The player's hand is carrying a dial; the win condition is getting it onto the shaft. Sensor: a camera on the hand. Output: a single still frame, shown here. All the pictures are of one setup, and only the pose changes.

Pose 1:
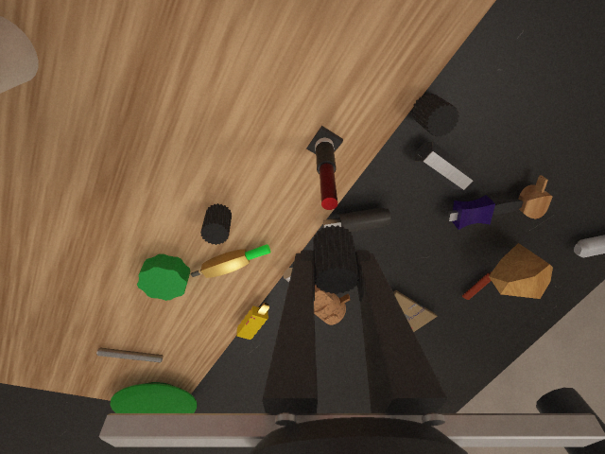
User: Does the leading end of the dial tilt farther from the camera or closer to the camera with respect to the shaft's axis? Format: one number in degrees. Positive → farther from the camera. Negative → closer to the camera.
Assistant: 0
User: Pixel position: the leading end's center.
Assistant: (332, 239)

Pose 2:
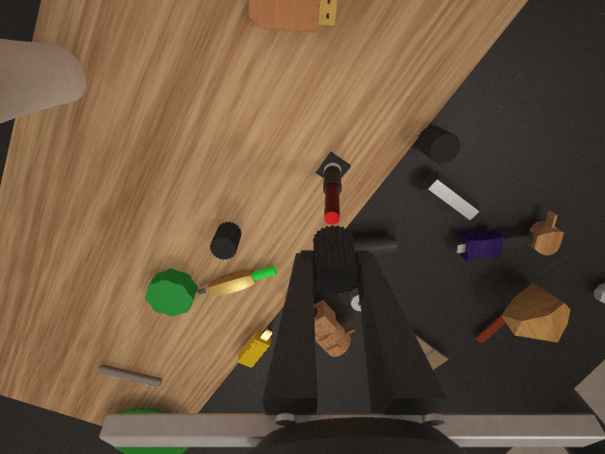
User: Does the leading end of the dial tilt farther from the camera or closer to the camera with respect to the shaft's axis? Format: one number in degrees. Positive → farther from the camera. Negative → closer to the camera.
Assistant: -9
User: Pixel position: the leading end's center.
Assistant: (332, 239)

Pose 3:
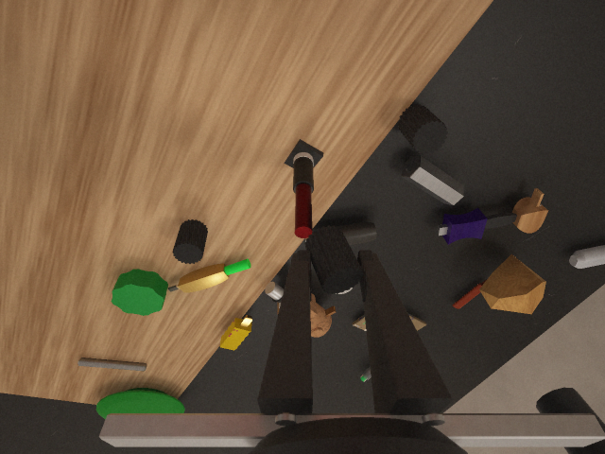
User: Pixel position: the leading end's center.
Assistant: (323, 239)

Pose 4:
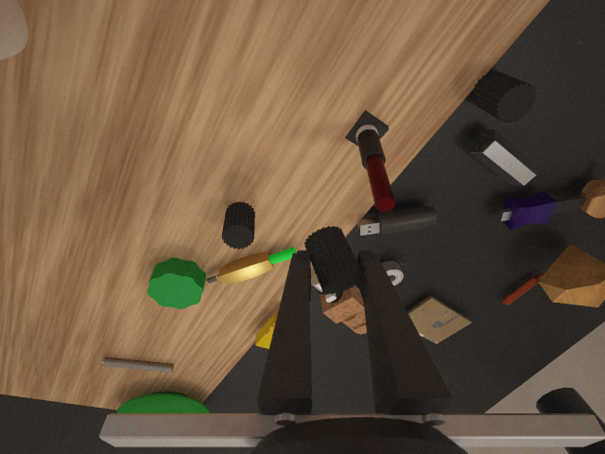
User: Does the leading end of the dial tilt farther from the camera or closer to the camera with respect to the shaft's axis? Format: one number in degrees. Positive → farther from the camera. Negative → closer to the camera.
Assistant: -13
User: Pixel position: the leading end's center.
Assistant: (323, 238)
